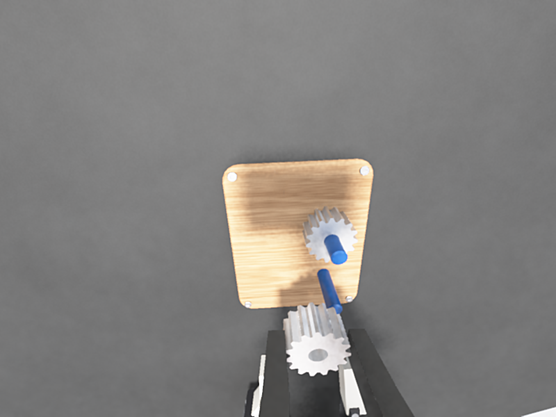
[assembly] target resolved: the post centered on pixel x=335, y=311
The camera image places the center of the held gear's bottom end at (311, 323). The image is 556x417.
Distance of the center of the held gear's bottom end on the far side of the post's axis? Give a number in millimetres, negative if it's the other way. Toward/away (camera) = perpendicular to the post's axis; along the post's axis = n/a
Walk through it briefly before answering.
Leading end at (311, 323), post at (335, 311)
Gap along the axis ≈ 11.2 mm
Pushed straight on, it lands at (308, 304)
Its miss has a component of 12.4 px nearer to the camera
Scale that way ≈ 1.44 px/mm
Offset = 12.4 / 1.44 = 8.6 mm
=> -8.6

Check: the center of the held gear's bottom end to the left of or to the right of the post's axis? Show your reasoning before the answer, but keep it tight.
Leading end at (311, 323), post at (335, 311)
Gap along the axis ≈ 11.2 mm
Pushed straight on, it lands at (308, 304)
Its miss has a component of 24.4 px to the left
Scale that way ≈ 2.01 px/mm
Offset = 24.4 / 2.01 = 12.1 mm
=> left

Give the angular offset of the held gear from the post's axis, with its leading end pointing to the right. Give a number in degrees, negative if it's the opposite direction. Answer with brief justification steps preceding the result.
Leading end at (311, 323)
10 mm back along its center line: (316, 345)
If it were straight, that would be at (316, 345)
The difference has a component of 0.0 px to the right
At about 2.43 px/mm, that's 0.0 / 2.43 = 0.0 mm
Its tail end leans asin(0.0 / 10) = 0° that way
=> 0
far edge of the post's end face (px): (336, 315)
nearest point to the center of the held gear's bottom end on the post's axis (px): (341, 330)
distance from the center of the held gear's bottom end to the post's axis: 14.9 mm
